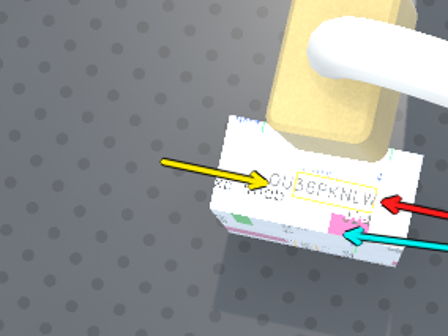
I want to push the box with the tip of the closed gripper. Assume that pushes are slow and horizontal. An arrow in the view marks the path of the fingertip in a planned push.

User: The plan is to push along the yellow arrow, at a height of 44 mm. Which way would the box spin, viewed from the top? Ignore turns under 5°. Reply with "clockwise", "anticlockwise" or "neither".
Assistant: neither
